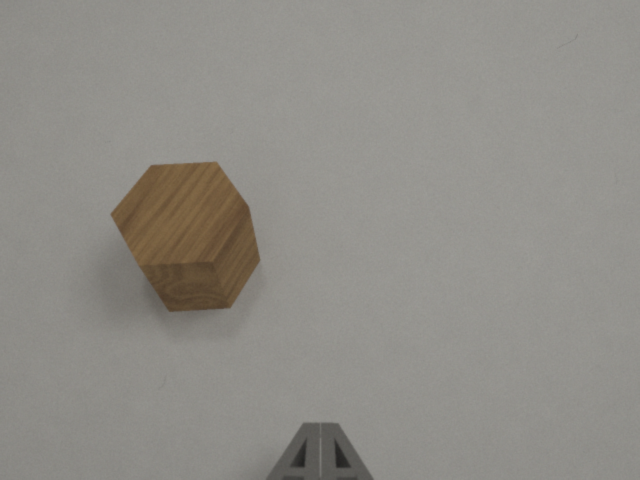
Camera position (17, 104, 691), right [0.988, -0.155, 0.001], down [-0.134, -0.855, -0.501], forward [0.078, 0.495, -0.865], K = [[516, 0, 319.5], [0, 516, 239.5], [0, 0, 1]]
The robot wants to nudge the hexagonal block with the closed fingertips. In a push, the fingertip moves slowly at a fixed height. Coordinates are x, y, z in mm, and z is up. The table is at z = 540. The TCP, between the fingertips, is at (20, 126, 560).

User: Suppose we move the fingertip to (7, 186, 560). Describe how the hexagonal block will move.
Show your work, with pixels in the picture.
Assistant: The push goes from (320, 432) to (245, 231).
In the picture, it goes mostly up.
The center of mass is at (192, 239). Projected to the push's height, it's at (189, 233).
The push's line passes right of the center of mass.
Pushing up, right of the center of mass, turns it counterclockwise.
Answer: It slides, and turns counterclockwise by about 15° (seen from above).

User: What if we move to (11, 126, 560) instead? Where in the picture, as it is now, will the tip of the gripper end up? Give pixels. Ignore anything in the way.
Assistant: (284, 438)

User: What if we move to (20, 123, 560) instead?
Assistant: (322, 444)

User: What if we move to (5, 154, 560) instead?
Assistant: (247, 331)
